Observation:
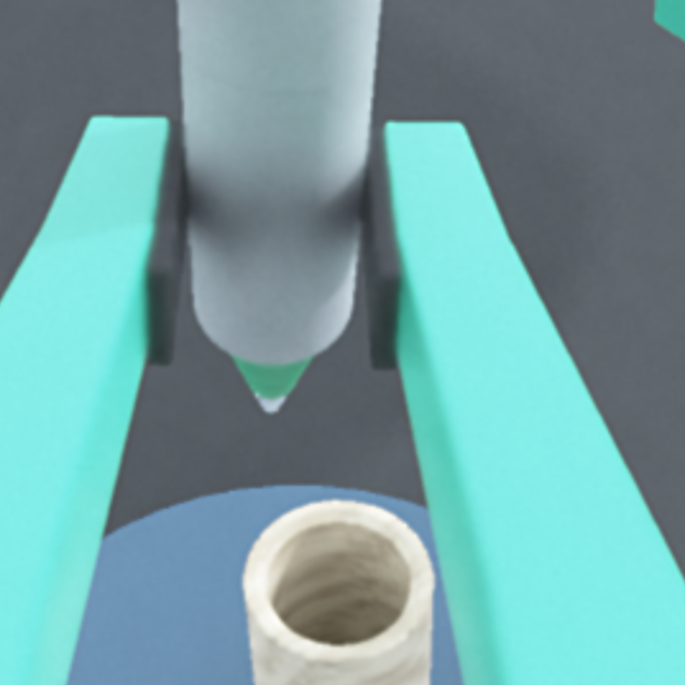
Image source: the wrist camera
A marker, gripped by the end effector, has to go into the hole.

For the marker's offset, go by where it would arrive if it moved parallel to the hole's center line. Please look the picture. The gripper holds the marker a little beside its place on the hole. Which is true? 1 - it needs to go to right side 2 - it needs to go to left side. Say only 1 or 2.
1
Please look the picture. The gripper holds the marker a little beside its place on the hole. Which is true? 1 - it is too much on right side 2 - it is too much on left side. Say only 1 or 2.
2
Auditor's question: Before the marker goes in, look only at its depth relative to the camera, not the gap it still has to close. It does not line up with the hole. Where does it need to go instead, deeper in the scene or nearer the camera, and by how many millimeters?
Nearer the camera, 9 mm
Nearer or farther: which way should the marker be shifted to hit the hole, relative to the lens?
Nearer
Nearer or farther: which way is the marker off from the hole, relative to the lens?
Farther
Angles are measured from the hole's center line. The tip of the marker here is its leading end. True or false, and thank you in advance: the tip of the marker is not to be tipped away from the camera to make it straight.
True
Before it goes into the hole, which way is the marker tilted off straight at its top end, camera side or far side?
Camera side
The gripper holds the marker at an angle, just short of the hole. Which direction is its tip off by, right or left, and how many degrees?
Left, 3 degrees
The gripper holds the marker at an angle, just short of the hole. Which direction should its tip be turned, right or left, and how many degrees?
Right, 3 degrees
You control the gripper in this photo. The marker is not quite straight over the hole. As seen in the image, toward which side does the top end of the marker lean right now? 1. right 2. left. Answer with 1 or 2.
1
